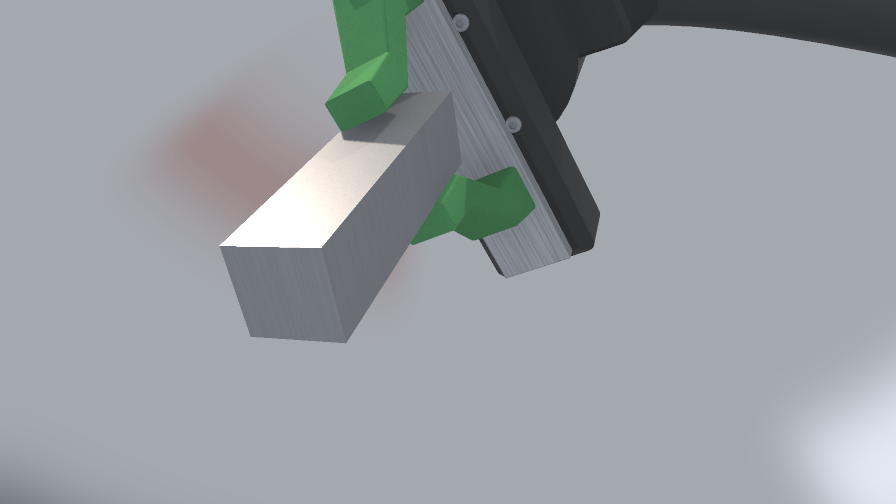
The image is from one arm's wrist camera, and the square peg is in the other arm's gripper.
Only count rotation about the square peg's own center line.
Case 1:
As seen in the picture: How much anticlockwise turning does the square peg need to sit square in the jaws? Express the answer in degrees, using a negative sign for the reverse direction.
21
